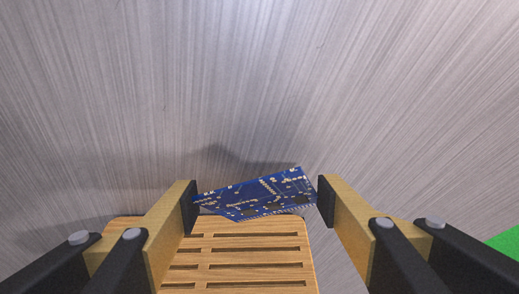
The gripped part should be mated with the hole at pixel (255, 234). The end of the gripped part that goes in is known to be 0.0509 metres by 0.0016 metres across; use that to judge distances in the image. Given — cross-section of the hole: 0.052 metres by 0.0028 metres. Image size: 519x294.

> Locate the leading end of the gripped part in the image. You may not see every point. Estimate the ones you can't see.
(276, 212)

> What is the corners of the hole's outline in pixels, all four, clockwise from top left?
(213, 232), (297, 231), (297, 235), (212, 237)

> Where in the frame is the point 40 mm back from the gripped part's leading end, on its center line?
(243, 187)

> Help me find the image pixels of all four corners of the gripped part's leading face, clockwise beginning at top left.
(237, 219), (320, 201), (321, 204), (237, 222)

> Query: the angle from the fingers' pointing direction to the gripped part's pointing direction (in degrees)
54 degrees

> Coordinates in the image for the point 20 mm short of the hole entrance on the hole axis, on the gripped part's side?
(255, 216)

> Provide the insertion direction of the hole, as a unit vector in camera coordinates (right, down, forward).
[-0.02, 0.75, 0.66]

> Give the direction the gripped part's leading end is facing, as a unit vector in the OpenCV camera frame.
[0.41, 0.49, 0.77]

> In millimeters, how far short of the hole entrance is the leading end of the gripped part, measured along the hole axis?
21.6 mm

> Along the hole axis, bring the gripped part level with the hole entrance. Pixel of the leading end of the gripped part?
(274, 231)

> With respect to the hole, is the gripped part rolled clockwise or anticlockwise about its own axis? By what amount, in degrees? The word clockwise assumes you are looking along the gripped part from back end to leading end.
Anticlockwise, 1 degree

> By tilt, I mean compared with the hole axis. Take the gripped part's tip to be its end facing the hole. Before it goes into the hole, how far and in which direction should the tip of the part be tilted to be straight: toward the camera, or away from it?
18° toward the camera

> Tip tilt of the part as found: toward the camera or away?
As found, the tip is tilted 18° away from the camera.

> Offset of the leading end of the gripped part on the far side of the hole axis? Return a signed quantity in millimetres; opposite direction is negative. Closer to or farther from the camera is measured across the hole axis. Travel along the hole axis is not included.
+2.7

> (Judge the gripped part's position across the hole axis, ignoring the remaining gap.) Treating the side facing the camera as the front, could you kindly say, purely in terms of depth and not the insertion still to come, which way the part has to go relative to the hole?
Toward the front

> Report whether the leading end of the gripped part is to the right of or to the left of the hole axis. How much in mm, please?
Right, 11.6 mm

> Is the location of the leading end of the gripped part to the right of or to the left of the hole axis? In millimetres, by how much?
Right, 11.6 mm
